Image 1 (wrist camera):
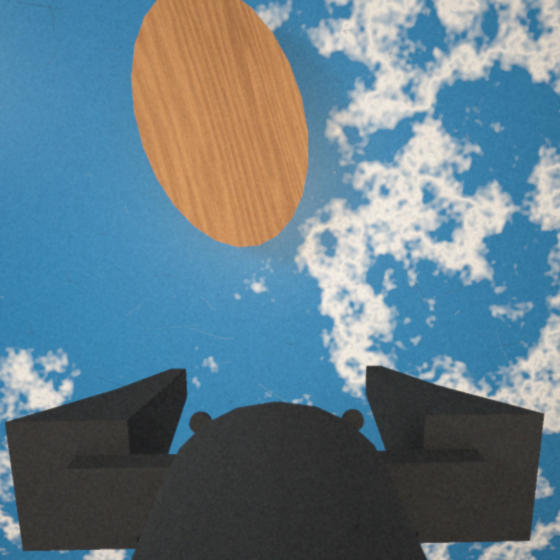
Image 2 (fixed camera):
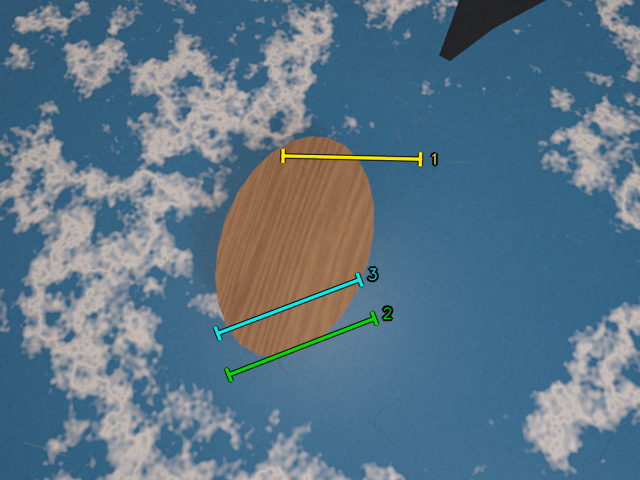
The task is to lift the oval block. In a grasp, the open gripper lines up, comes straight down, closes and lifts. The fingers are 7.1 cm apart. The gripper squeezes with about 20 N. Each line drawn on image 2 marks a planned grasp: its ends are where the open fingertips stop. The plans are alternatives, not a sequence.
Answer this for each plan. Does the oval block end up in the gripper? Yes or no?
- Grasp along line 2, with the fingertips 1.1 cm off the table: No
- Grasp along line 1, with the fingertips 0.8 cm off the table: No
